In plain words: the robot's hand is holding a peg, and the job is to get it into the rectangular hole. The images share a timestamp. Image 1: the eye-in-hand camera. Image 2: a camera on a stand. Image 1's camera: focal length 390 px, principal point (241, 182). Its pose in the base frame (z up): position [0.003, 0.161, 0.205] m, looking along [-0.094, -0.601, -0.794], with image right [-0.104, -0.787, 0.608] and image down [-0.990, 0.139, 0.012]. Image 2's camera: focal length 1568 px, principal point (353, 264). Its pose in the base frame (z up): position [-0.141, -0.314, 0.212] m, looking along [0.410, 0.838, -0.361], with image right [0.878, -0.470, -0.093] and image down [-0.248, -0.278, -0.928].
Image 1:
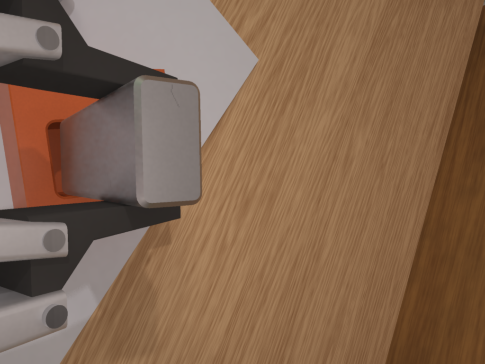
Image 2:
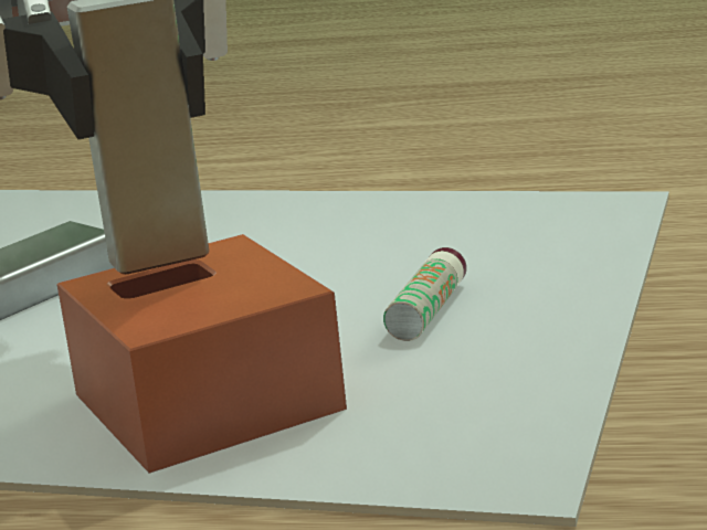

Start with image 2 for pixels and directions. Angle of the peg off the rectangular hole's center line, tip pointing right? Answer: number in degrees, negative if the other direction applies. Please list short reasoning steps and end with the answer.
Tip at (159, 259)
50 mm back along its center line: (135, 101)
If it were straight, that would be at (136, 102)
The difference has a component of 0.9 px left
At about 3.41 px/mm, that's 0.9 / 3.41 = 0.3 mm
Its tail end leans asin(0.3 / 50) = 0° that way
Answer: 0
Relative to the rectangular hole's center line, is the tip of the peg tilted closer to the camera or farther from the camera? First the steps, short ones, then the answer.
If it were straight, the peg would be seen about 70° from end-on
It's seen about 72° from end-on
Its tail end leans 72 - 70 = 2° farther from the camera, so its tip points closer to the camera
Answer: closer
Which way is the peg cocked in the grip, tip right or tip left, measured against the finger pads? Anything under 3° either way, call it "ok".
ok
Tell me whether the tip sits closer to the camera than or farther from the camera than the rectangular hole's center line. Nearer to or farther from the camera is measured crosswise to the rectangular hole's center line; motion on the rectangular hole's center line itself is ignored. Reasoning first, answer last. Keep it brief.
Image 2: tip at (159, 259), rectangular hole at (161, 278)
Image 1: tip at (82, 157), rectangular hole at (75, 158)
Let g be the gap along the axis, d the offset away from image 2's camera, and s the offset to the right in image 2
s ≈ 0.4 mm
In image 2 it looks 5.7 mm out along the axis: 0.94 g + 0.35 d = 5.7
In image 1 it looks 2.7 mm out along the axis: 0.25 g - 0.9 d + 0.34 s = 2.7
Solving: g = 6.5 mm, d = -1.1 mm
Answer: closer
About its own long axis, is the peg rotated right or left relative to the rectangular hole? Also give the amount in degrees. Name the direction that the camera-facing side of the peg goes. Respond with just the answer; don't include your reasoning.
left, 6°
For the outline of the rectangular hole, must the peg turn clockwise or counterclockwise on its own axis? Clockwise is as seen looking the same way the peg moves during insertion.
counterclockwise
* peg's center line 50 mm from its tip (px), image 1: (125, 150)
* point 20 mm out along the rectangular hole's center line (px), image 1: (90, 156)
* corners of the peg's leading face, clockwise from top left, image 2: (112, 263), (194, 244), (207, 256), (123, 275)
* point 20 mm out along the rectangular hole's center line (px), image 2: (152, 217)
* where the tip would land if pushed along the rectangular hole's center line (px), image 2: (162, 279)
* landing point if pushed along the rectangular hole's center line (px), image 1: (78, 157)
